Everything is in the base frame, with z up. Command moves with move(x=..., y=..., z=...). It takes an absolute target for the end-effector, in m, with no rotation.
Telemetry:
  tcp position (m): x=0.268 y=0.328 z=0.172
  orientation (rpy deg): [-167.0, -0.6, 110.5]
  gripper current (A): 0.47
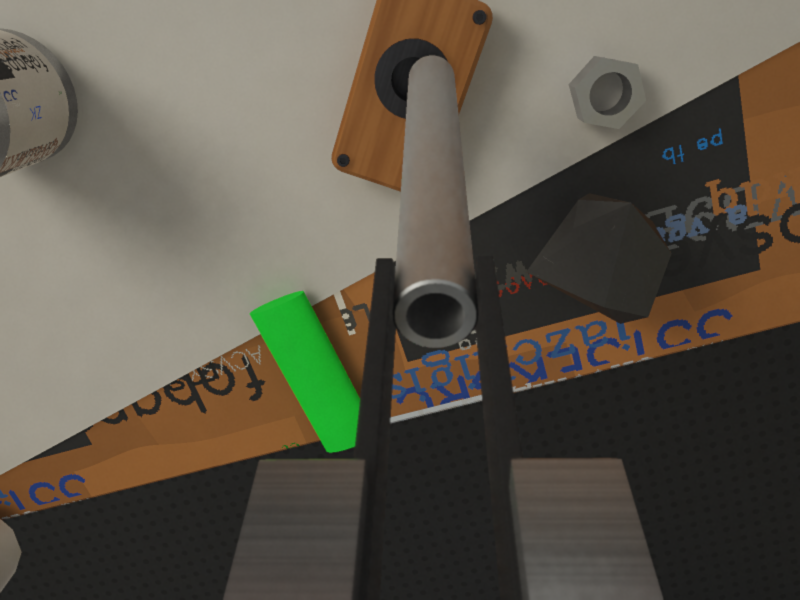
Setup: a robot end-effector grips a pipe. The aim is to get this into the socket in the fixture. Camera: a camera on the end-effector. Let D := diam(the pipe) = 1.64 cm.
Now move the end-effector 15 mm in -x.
move(x=0.253, y=0.328, z=0.172)
